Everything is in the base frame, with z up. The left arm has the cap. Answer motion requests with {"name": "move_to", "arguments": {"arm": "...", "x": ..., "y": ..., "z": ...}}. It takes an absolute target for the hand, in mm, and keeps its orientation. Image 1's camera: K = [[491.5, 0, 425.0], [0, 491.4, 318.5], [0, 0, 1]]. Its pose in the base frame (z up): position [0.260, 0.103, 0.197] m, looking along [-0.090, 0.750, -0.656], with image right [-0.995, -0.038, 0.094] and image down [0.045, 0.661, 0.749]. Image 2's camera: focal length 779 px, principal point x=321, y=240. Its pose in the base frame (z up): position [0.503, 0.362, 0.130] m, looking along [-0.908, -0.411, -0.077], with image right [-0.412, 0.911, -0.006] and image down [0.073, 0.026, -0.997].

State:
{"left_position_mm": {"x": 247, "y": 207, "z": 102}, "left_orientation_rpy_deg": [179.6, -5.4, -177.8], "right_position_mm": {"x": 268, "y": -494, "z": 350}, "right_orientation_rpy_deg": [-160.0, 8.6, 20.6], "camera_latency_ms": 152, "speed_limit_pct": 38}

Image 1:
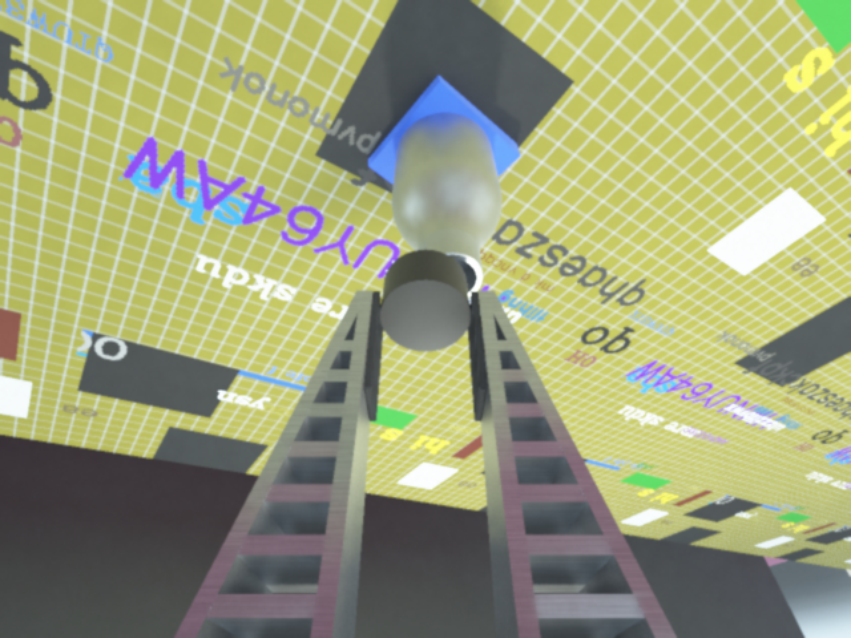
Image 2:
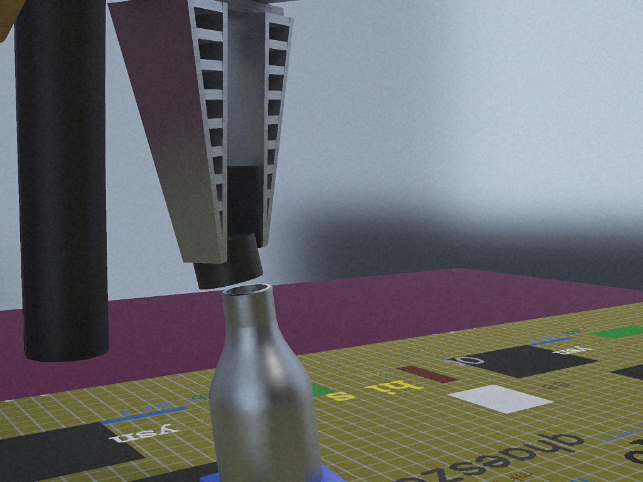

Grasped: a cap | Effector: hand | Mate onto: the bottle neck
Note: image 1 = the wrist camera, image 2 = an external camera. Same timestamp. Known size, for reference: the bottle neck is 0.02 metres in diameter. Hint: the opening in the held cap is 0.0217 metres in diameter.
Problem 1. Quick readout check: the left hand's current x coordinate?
247 mm

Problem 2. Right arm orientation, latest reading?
[-160.0, 8.6, 20.6]

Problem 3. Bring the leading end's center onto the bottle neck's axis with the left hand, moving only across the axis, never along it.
{"name": "move_to", "arguments": {"arm": "left", "x": 239, "y": 208, "z": 103}}
